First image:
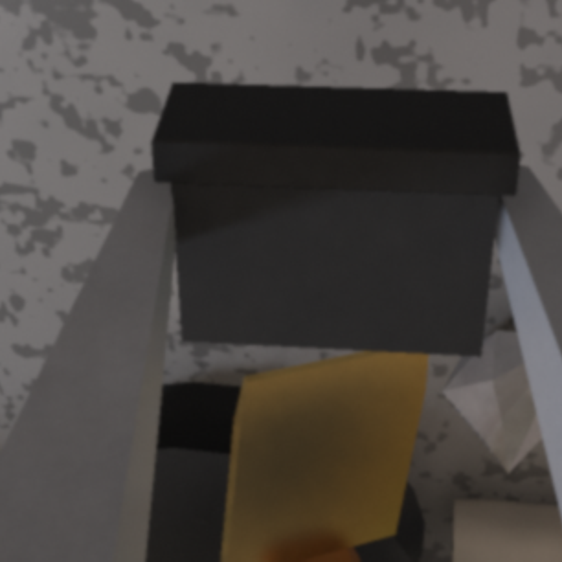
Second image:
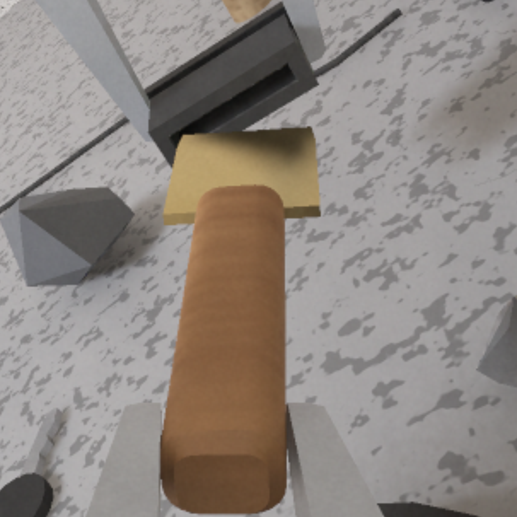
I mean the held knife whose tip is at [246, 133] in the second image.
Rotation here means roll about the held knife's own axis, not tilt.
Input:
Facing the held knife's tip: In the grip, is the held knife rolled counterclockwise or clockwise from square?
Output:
Clockwise
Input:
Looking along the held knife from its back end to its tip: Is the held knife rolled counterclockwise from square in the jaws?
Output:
Yes
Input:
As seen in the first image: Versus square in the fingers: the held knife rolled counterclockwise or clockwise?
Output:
Clockwise
